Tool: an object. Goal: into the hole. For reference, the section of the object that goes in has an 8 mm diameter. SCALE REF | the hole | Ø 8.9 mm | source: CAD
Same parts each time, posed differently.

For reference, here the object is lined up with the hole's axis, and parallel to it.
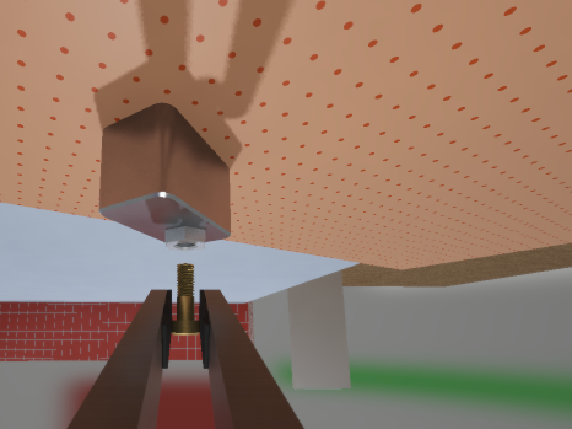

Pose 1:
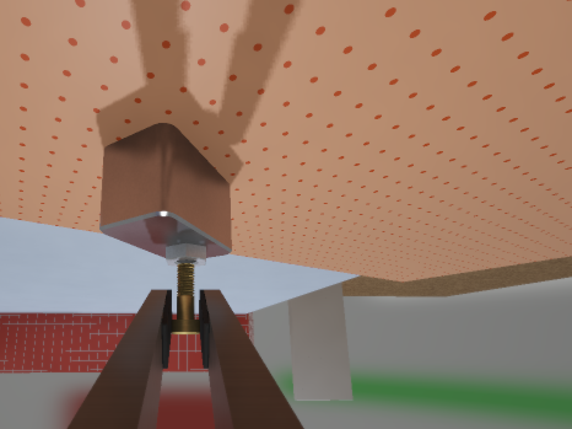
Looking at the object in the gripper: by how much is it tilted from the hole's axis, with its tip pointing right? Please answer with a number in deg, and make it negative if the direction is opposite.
0
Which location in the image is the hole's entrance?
(186, 262)

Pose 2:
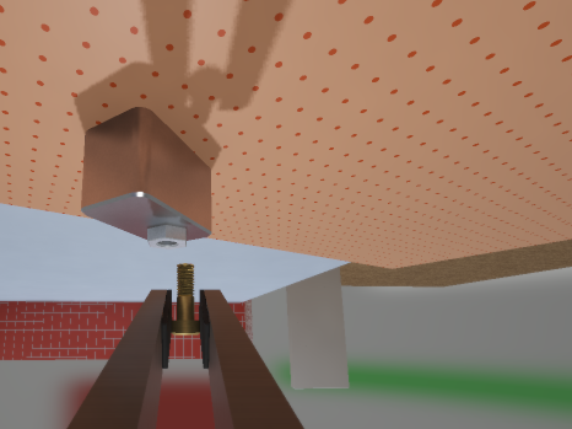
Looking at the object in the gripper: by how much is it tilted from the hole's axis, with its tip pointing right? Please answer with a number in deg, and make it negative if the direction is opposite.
0
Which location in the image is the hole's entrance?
(167, 244)

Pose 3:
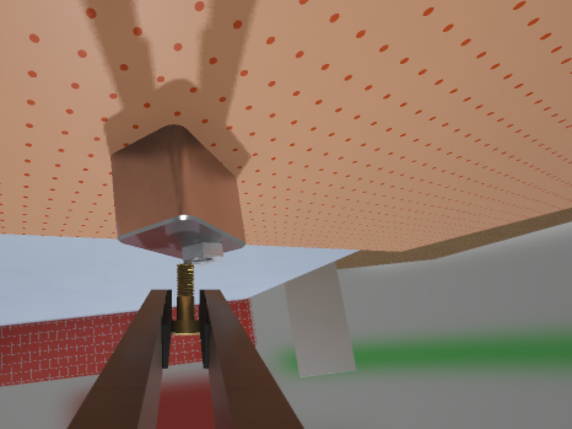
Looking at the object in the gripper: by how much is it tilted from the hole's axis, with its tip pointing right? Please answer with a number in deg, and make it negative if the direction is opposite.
7
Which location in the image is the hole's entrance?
(203, 261)
